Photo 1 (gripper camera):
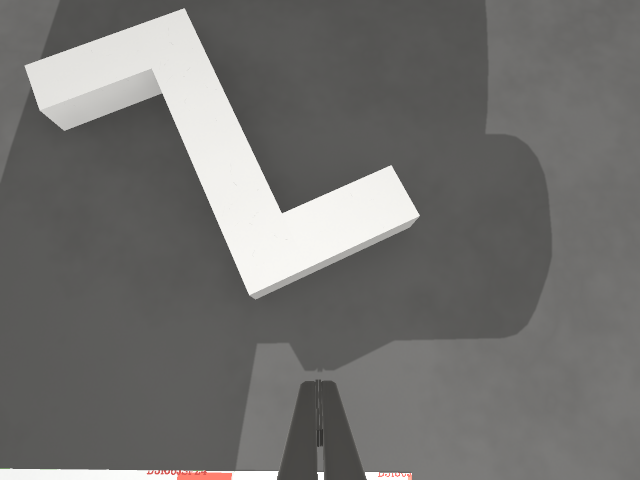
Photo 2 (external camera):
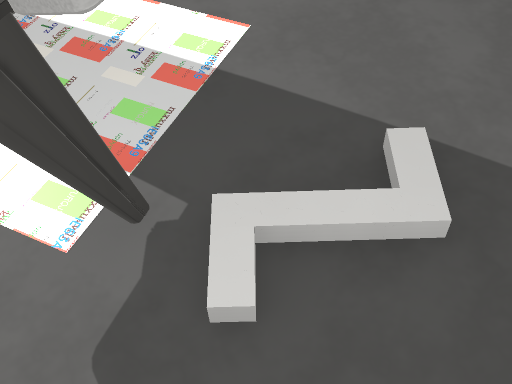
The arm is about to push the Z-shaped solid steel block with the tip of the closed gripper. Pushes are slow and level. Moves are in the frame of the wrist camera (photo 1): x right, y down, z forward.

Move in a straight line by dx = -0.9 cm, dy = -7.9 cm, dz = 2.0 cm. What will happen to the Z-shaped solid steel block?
It slides, and turns counterclockwise by about 15° (seen from above).

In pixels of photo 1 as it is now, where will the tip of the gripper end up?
(295, 154)

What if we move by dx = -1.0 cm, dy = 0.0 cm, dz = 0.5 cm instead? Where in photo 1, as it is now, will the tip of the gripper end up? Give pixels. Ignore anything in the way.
(289, 381)

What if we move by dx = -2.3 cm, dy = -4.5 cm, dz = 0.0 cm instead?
(246, 246)

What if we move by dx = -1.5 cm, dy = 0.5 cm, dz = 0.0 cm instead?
(272, 403)

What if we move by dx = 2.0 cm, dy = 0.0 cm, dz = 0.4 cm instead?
(379, 382)
